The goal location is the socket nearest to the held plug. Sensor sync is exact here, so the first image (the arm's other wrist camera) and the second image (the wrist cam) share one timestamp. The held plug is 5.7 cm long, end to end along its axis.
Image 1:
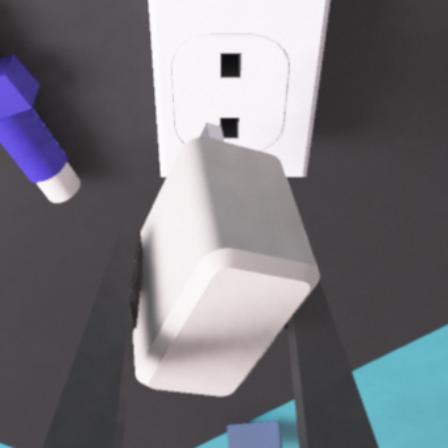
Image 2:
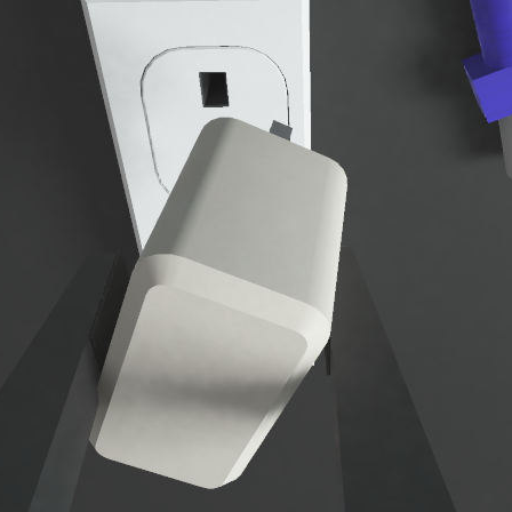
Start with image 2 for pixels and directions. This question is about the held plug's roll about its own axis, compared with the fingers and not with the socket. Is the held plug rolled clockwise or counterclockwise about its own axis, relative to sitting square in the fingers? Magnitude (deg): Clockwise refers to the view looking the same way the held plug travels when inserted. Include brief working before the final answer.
Across its tip, its midline runs from [250, 175] to [268, 182]
Square in the fingers, that would run from [249, 178] to [268, 179]
So it's rolled about 23° clockwise
=> clockwise, 23°

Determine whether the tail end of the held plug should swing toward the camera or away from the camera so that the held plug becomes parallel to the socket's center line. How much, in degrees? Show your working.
If it were straight, the held plug would be seen about 31° from end-on
It's seen about 34° from end-on
Its tail end leans 34 - 31 = 3° away from the camera, so its tip points toward the camera
=> toward, 3°

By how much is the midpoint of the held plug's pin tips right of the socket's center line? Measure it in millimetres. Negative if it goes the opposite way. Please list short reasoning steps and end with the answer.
Tip at [259, 179], socket at [219, 133]
Gap along the axis ≈ 26.3 mm
Pushed straight in, it lands at [262, 121]
Its miss has a component of 41.8 px right
Scale that way ≈ 4.25 px/mm
Offset = 41.8 / 4.25 = 9.8 mm
=> 9.8

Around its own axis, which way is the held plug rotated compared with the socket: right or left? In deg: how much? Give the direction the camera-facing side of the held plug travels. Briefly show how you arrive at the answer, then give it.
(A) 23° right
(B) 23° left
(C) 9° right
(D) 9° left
Across its tip, its midline runs from [250, 175] to [268, 182]
Matched to the socket, that would run from [249, 178] to [268, 179]
So it's rolled about 23° right
=> A

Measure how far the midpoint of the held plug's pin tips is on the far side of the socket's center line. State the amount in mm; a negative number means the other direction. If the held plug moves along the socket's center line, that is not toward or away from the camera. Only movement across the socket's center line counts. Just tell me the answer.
-4.9

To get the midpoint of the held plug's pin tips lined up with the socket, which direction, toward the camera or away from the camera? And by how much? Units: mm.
away, 4.9 mm

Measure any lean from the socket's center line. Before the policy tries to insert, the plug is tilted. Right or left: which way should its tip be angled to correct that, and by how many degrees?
Left, 7 degrees

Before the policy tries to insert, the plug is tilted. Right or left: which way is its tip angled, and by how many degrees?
Right, 7 degrees
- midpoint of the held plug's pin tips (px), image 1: [192, 164]
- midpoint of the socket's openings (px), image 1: [230, 98]
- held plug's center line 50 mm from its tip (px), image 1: [219, 310]
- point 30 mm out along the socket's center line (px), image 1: [232, 164]
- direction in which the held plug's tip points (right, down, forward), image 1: [-0.14, -0.68, 0.72]
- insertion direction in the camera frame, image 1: [0.00, -0.70, 0.71]
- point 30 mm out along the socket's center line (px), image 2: [207, 202]
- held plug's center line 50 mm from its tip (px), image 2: [202, 362]
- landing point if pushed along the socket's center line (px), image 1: [194, 106]

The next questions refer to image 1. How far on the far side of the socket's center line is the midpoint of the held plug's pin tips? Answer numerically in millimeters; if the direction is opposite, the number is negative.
2.9

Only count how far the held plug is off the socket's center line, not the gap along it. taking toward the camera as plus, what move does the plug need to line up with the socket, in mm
+2.9 mm
